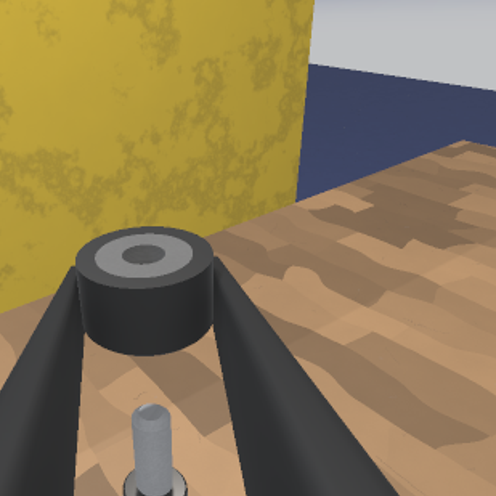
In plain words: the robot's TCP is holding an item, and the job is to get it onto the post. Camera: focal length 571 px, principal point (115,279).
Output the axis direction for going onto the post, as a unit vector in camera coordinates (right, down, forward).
[0.07, 0.86, 0.51]
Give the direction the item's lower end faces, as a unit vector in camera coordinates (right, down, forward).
[0.08, 0.87, 0.48]
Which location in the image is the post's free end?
(150,411)
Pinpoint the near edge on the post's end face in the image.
(151,420)
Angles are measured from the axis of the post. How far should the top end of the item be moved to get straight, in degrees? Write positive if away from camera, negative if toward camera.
-1.8°
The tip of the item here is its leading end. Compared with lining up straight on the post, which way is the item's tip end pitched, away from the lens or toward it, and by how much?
Toward the lens, 1.8°
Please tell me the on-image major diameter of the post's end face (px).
24
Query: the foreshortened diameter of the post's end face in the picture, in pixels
17
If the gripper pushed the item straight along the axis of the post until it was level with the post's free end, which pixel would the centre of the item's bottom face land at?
(150,381)
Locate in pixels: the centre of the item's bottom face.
(147,319)
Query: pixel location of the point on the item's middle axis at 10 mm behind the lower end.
(145,282)
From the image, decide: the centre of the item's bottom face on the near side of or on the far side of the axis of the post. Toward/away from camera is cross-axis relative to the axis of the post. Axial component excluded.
far side
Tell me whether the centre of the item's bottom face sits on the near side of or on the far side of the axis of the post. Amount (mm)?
10.7 mm to the far side
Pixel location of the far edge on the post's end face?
(150,403)
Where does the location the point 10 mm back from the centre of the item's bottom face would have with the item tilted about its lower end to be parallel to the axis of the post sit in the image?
(145,283)
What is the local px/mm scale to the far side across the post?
3.0
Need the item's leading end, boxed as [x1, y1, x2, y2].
[83, 287, 213, 358]
